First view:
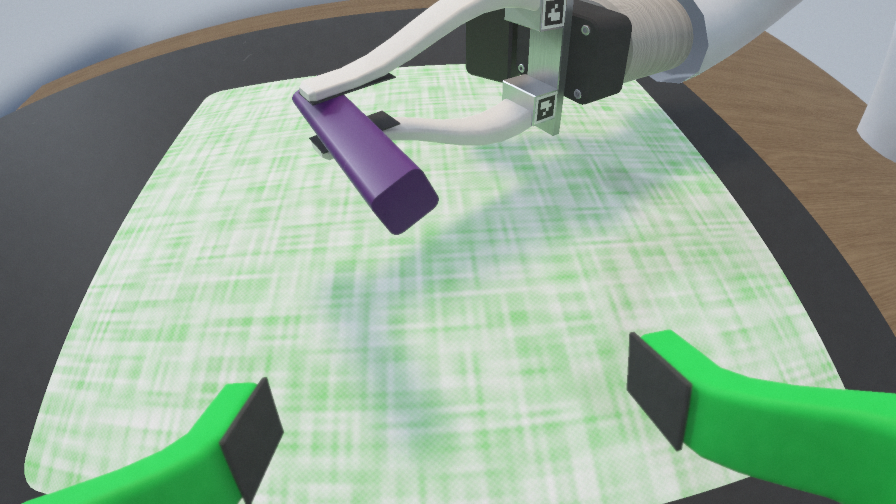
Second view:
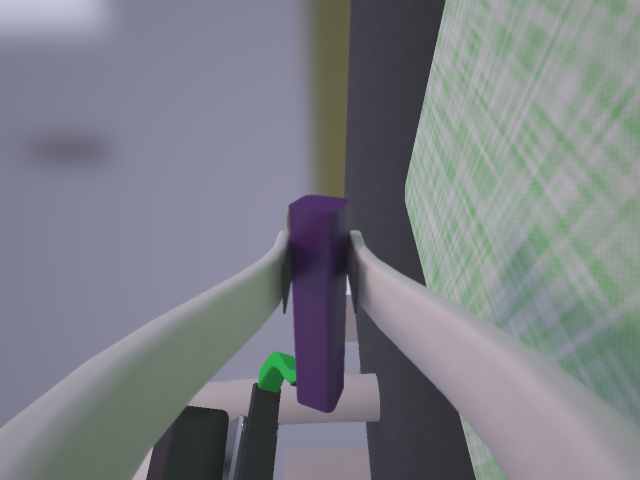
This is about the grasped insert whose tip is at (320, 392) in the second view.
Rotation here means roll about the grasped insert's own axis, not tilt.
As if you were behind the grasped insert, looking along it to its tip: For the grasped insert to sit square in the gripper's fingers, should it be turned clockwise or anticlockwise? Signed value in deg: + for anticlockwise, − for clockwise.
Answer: 22

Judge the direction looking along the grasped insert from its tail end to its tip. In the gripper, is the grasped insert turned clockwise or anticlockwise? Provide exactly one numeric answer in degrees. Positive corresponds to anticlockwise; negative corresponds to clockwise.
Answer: -22

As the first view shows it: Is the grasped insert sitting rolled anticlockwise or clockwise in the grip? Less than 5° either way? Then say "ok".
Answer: anticlockwise

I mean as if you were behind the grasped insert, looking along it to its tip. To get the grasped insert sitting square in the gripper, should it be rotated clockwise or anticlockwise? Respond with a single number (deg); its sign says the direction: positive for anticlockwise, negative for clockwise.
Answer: 22
